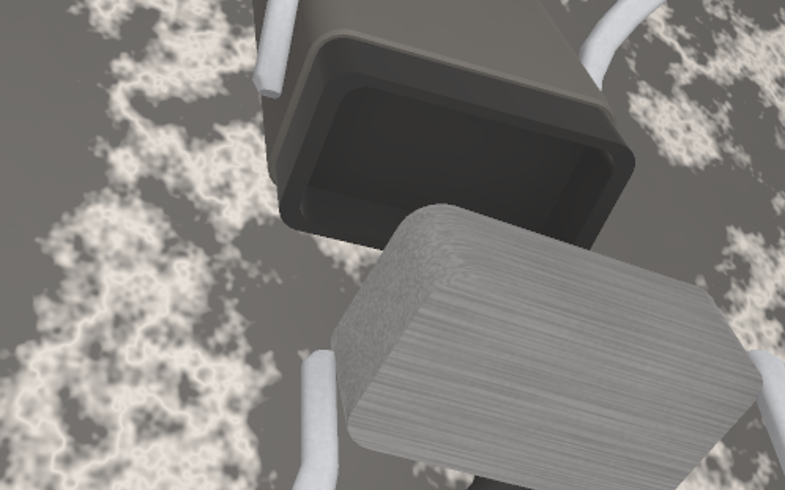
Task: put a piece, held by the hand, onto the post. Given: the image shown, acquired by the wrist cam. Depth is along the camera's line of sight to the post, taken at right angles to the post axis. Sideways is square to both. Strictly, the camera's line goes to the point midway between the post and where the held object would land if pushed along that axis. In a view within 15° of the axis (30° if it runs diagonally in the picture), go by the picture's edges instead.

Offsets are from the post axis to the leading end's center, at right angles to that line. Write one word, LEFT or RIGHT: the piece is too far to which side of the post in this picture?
RIGHT
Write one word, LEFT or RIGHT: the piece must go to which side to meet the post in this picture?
LEFT
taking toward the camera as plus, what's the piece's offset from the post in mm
-17.0 mm
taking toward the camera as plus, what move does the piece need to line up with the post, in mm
+17.0 mm
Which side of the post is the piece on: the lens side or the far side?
the far side
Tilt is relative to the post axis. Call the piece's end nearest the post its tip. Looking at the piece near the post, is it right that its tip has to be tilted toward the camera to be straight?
No
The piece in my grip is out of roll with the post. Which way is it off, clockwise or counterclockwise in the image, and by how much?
Clockwise, by 6°.
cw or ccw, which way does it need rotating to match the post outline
ccw
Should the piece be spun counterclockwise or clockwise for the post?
Counterclockwise
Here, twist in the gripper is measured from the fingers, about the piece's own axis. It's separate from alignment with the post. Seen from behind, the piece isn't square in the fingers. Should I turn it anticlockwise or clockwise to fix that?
anticlockwise
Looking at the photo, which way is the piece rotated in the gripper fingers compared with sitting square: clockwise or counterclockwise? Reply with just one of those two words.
clockwise
